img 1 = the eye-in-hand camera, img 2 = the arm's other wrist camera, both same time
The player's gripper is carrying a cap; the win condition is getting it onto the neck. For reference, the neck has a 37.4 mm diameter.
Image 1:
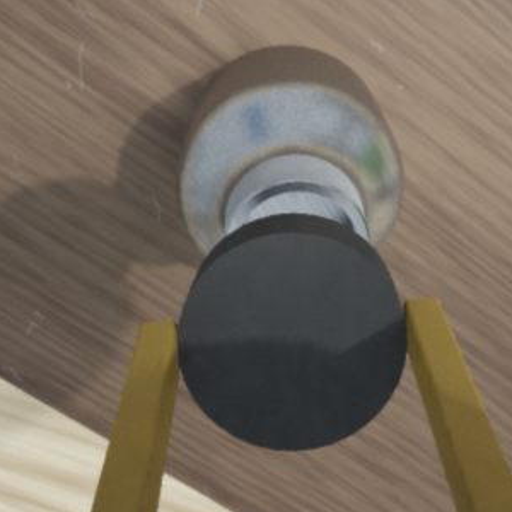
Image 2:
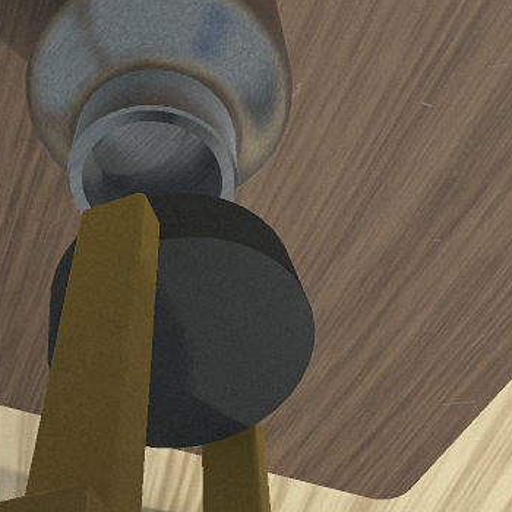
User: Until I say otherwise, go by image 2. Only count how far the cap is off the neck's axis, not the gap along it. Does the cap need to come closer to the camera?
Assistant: No.
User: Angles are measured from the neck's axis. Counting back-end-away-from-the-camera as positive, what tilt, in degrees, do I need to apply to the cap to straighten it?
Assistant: 6 degrees
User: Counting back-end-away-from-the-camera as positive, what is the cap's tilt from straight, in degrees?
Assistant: -6 degrees
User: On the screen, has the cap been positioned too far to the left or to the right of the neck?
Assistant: It has been positioned too far to the right.
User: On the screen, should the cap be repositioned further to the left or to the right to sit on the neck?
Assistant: It should be repositioned further to the left.
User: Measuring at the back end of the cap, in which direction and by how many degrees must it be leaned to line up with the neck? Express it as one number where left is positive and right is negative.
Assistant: +7°
